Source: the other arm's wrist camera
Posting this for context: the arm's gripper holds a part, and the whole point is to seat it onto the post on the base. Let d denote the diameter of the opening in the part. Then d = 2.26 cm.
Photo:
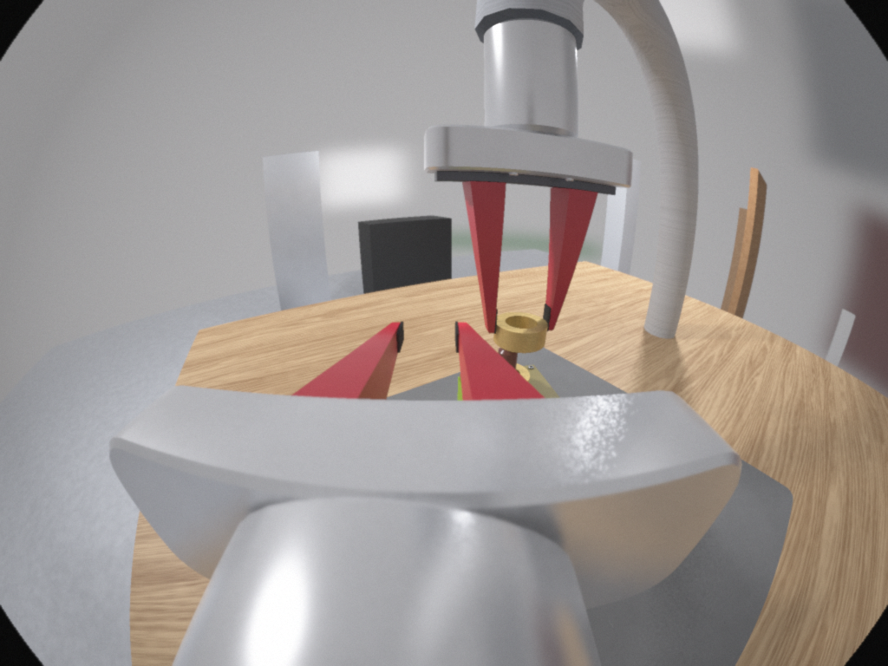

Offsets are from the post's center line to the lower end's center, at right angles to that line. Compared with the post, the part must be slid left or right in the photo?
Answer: Left
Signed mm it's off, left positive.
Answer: -7 mm
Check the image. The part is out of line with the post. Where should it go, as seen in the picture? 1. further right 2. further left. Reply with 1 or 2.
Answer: 2
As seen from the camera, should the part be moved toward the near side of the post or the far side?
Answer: far
